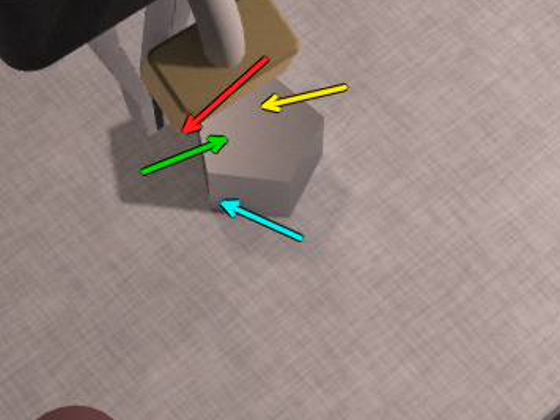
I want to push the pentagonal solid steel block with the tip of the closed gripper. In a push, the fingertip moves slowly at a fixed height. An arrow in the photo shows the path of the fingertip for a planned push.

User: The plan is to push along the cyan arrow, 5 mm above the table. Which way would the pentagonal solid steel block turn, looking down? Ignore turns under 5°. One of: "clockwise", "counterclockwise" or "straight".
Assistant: clockwise
